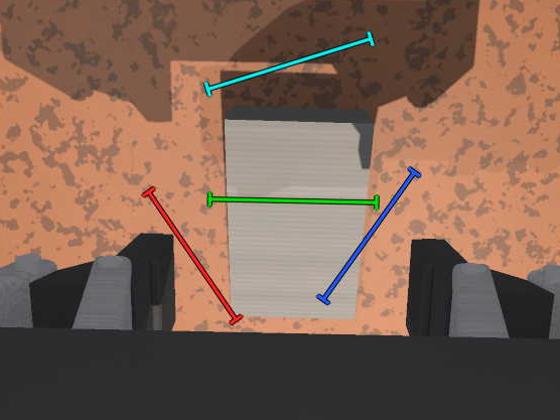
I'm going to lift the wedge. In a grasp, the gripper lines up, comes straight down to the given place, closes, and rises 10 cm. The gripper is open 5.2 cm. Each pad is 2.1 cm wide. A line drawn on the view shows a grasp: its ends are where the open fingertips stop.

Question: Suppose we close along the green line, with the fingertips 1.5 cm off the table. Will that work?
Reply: Yes.
